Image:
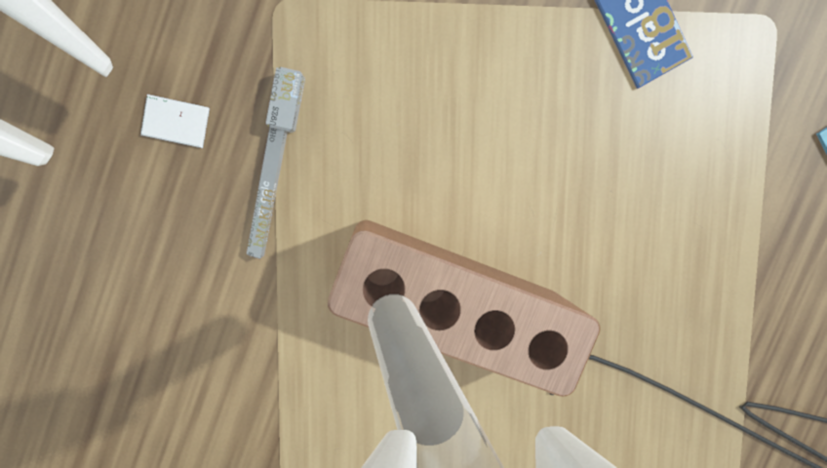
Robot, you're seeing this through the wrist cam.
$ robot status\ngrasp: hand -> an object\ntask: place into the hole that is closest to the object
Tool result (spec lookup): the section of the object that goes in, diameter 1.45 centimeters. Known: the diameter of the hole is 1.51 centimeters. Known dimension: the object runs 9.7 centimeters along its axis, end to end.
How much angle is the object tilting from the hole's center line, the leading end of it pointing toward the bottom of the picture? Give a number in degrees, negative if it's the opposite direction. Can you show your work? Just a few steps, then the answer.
Leading end at [392, 317]
50 mm back along its center line: [429, 407]
If it were straight, that would be at [401, 386]
The difference has a component of 23.4 px toward the bottom of the picture
At about 4.86 px/mm, that's 23.4 / 4.86 = 4.8 mm
Its tail end leans asin(4.8 / 50) = 6° that way, so its leading end points toward the top of the picture
So: -6

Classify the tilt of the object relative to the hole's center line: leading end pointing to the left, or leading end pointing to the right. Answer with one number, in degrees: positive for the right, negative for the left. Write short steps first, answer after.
Leading end at [392, 317]
50 mm back along its center line: [429, 407]
If it were straight, that would be at [401, 386]
The difference has a component of 28.4 px to the right
At about 5.06 px/mm, that's 28.4 / 5.06 = 5.6 mm
Its tail end leans asin(5.6 / 50) = 6° that way, so its leading end points to the left
So: -6

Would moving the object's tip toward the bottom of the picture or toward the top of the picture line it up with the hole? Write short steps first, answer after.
Leading end at [392, 317], hole at [383, 289]
Gap along the axis ≈ 34.3 mm
Pushed straight in, it lands at [389, 291]
Its miss has a component of 1.9 px toward the bottom of the picture
Scale that way ≈ 2.78 px/mm
Offset = 1.9 / 2.78 = 0.7 mm
So: Up

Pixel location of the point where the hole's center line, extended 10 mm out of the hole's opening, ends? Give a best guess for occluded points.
[384, 296]

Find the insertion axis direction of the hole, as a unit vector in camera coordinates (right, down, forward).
[-0.07, -0.11, 0.99]

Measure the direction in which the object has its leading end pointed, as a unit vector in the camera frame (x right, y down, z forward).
[-0.18, -0.21, 0.96]

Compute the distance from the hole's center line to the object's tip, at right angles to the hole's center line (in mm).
1.9 mm
